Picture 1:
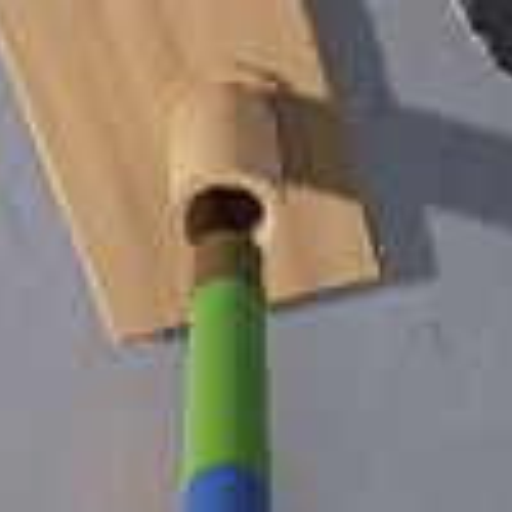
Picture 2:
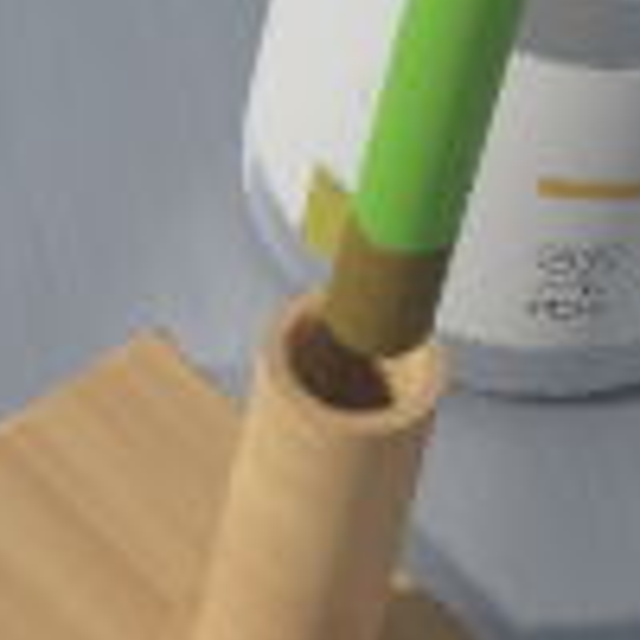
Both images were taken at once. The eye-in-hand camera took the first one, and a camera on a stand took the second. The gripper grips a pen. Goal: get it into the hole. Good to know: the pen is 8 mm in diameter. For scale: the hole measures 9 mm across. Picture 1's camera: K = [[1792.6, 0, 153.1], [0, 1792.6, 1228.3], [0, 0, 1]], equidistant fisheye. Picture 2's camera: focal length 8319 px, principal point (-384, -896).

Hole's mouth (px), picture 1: (229, 222)
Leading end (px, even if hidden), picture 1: (228, 256)
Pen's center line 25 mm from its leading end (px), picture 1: (227, 358)
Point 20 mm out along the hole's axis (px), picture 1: (232, 289)
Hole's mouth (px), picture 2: (355, 357)
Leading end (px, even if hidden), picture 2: (376, 320)
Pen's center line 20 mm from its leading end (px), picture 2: (422, 156)
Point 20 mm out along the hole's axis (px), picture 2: (398, 184)
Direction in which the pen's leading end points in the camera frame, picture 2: [-0.09, 0.68, 0.72]
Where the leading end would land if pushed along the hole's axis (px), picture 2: (362, 376)
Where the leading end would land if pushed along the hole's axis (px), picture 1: (227, 236)
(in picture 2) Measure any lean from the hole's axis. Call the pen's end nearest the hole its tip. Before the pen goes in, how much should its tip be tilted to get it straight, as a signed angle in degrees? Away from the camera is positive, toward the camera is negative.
-2.8°
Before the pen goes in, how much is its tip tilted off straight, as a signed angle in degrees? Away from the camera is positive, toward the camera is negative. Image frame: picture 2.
+2.8°
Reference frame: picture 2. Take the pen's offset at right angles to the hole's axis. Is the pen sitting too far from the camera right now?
No
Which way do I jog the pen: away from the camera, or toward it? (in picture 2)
away
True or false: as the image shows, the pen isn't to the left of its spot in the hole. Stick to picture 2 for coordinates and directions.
True
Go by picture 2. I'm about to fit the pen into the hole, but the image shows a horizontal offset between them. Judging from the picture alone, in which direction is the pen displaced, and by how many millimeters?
Right, 0.9 mm.
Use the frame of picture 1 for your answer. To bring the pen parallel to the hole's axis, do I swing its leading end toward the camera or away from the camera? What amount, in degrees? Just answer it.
2.7 degrees away
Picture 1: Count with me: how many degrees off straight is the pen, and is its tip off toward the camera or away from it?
2.7 degrees, toward the camera.
